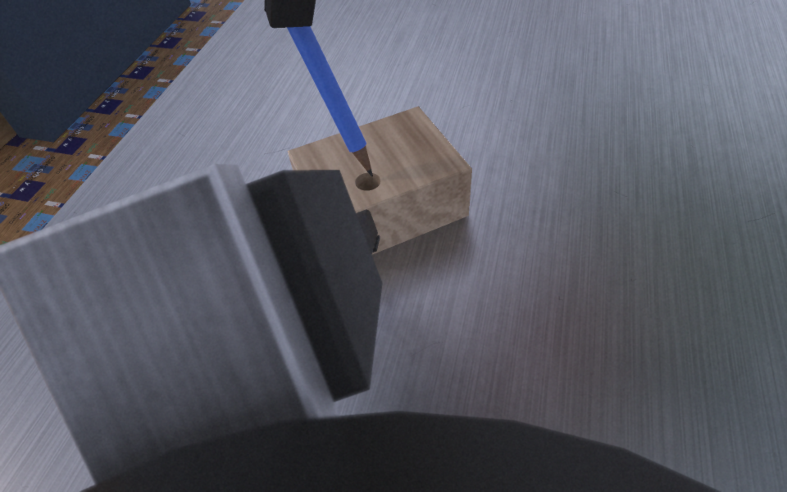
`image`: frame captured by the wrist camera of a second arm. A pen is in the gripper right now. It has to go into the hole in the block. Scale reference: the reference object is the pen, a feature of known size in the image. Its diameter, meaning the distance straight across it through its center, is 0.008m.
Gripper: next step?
Tilt the pen's tail end 17.8° right and 19.8° toward the camera, pivoting on its leading end. Move the pen 0.2 cm left. Then slide it straight in.
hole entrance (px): (367, 181)
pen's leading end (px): (372, 176)
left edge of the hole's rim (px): (355, 183)
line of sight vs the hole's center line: 46.5°
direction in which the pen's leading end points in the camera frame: [0.39, 0.77, 0.50]
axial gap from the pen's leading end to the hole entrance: 0.2 cm
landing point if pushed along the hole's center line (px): (372, 180)
